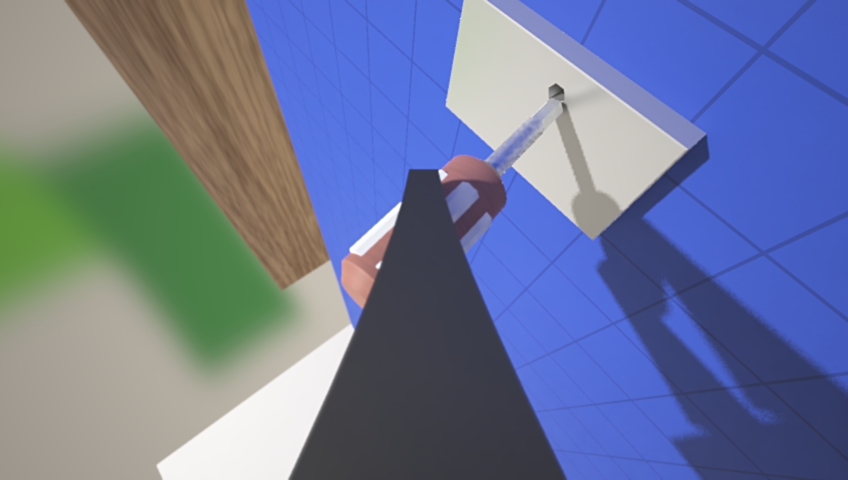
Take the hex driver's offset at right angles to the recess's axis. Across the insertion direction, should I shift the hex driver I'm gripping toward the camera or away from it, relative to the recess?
I should shift it toward the camera.
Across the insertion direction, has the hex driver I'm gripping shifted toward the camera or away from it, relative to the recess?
It has shifted away from the camera.
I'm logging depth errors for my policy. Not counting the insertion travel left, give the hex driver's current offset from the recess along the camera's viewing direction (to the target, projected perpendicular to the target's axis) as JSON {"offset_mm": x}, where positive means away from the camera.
{"offset_mm": 1.0}
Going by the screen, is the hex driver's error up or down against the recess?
The error is down on the screen.
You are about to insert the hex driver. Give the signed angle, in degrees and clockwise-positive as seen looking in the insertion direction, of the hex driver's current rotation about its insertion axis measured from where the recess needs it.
-8°
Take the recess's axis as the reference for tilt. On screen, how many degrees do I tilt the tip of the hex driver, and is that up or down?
10°, down
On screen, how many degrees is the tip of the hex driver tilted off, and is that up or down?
10°, up
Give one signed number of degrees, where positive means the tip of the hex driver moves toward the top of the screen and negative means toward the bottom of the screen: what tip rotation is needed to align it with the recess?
-10
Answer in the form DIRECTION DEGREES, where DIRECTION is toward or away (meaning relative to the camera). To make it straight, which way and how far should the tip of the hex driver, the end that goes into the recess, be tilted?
toward 3
